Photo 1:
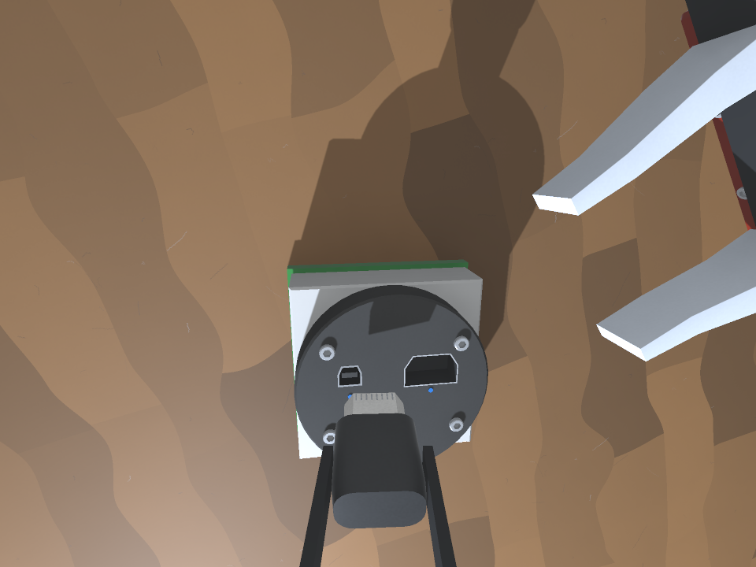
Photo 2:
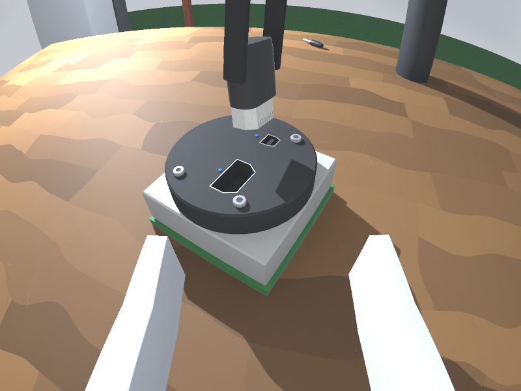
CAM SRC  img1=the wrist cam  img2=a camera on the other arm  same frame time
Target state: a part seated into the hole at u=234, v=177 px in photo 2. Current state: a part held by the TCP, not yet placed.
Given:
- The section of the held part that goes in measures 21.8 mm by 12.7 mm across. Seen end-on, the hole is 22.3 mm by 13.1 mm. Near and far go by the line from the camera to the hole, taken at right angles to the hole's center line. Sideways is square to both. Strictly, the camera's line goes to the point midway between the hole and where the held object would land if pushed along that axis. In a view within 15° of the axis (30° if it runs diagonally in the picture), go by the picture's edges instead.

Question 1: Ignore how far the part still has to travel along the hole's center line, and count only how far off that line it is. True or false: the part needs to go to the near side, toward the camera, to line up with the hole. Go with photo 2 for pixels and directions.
True

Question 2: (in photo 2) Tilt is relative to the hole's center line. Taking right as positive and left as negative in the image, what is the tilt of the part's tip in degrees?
2.7°

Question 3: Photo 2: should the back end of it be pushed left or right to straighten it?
right

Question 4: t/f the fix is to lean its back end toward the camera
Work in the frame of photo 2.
true

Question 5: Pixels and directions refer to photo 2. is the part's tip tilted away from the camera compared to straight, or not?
no

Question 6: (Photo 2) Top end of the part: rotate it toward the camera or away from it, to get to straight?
Toward

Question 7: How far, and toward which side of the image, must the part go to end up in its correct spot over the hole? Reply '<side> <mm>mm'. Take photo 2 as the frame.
left 12.5mm

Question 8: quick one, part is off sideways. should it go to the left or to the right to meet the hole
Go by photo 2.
to the left
